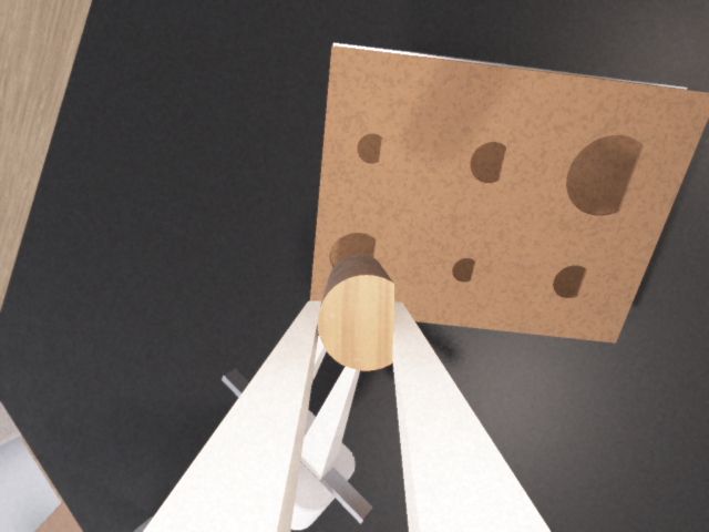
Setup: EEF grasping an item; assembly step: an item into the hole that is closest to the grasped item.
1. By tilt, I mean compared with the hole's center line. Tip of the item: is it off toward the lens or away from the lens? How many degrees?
Away from the lens, 19°
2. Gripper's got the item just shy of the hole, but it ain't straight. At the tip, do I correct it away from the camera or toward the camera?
Toward
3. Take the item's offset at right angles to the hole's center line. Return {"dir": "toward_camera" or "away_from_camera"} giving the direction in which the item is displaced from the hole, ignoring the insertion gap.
{"dir": "toward_camera"}
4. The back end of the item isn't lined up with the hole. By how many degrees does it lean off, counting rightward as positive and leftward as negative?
+2°
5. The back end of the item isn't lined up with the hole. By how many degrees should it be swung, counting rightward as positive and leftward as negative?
-2°
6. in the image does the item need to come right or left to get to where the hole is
left
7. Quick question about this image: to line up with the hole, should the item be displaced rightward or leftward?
It should be displaced leftward.
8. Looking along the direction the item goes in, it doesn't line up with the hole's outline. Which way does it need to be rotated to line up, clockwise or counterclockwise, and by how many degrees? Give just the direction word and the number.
clockwise 6
